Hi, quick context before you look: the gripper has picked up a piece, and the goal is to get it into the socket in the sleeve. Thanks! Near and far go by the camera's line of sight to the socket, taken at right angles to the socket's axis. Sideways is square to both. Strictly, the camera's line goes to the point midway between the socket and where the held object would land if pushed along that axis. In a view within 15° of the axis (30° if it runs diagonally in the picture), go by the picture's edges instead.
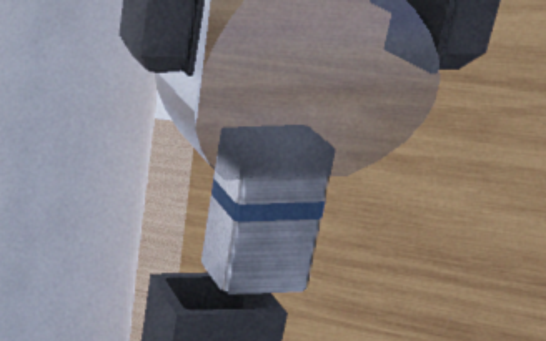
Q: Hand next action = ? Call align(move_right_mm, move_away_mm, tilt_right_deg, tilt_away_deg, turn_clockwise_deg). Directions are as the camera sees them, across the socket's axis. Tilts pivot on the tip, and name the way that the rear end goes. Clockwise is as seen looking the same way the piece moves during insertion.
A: align(-3.8, -0.2, 1, 1, 0)
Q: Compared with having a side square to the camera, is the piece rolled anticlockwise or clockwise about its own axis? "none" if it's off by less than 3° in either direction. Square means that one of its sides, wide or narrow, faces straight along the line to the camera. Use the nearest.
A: Anticlockwise
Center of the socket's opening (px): x=216, y=292
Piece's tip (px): x=252, y=277
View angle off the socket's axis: 68°
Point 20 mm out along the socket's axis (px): x=244, y=127
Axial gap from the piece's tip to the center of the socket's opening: 2.4 mm
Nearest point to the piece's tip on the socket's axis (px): x=219, y=274
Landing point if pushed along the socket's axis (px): x=249, y=295
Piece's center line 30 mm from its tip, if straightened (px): x=301, y=13
